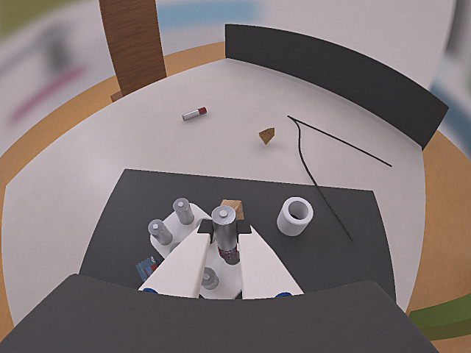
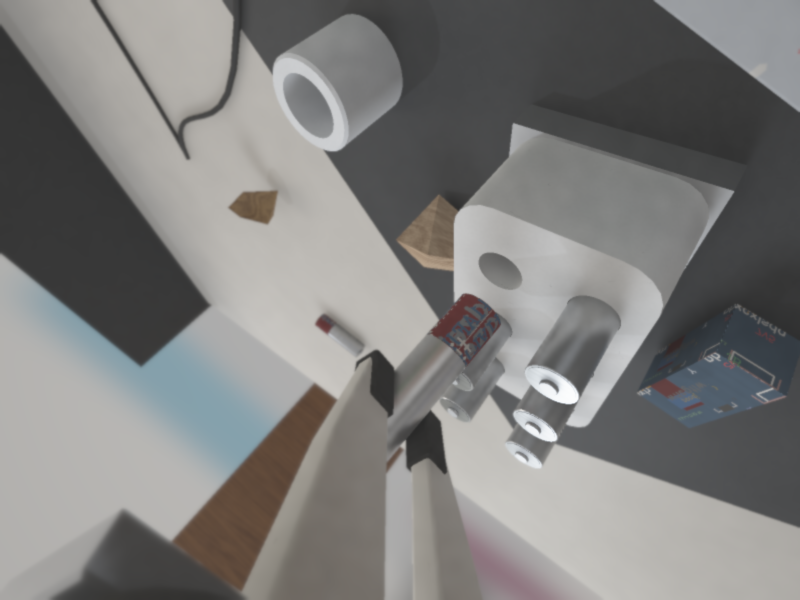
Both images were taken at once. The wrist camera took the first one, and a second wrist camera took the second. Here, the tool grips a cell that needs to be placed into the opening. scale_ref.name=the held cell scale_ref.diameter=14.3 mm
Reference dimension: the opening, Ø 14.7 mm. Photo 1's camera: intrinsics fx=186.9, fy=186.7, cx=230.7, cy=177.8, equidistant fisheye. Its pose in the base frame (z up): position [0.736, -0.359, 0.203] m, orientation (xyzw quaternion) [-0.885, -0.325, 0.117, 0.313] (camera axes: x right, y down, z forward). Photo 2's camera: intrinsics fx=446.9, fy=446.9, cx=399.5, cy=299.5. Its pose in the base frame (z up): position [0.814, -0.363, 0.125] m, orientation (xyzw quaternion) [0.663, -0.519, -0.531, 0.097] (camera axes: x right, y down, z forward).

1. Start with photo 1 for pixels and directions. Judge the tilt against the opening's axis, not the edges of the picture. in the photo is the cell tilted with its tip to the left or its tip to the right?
right
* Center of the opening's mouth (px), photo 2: [499, 271]
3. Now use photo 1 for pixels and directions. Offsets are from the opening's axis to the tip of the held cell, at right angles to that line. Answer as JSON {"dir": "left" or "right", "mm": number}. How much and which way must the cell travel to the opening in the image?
{"dir": "right", "mm": 3.4}
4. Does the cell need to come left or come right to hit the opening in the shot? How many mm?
Right, 3.4 mm
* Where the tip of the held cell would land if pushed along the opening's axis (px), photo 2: [503, 280]
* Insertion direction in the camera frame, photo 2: [0.60, -0.68, 0.42]
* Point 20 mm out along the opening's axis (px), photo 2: [463, 318]
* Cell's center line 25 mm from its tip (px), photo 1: [226, 236]
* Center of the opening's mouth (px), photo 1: [232, 256]
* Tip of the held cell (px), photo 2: [481, 309]
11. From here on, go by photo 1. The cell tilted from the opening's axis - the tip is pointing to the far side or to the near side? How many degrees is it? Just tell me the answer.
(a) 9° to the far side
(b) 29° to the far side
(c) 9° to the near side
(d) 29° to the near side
c
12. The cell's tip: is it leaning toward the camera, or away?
toward
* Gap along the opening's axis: 12.9 mm
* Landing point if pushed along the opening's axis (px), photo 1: [228, 255]
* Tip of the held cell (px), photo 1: [228, 251]
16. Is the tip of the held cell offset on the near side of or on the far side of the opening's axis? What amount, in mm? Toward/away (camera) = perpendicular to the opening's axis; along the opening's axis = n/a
0.9 mm to the far side
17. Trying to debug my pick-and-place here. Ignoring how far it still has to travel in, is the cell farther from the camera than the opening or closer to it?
Farther
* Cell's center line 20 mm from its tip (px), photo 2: [437, 360]
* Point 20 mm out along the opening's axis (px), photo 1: [232, 250]
